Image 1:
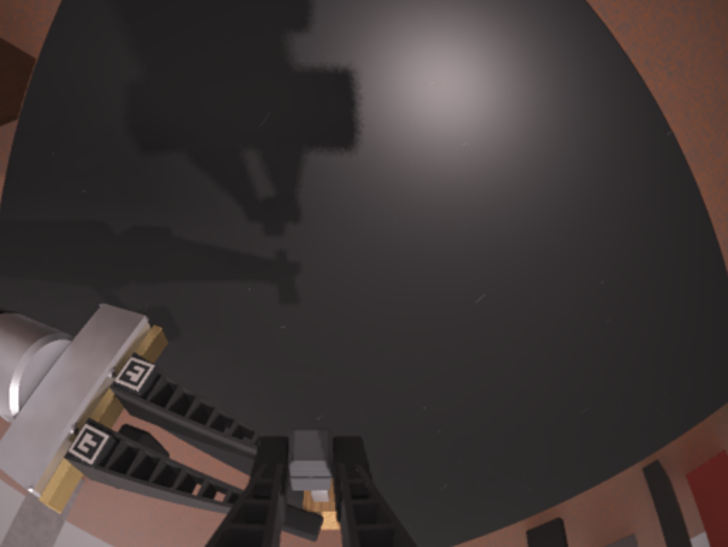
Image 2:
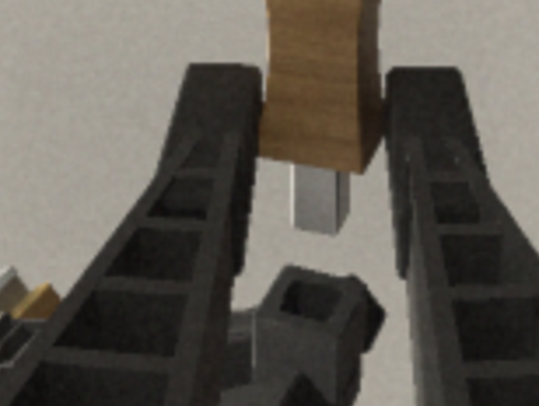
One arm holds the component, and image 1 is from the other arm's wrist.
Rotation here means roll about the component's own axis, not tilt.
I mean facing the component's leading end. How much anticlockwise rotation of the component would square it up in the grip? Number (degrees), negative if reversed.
-17
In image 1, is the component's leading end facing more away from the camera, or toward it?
toward
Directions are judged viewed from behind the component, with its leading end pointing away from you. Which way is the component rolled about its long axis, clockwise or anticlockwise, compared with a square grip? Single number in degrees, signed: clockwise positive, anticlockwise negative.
17
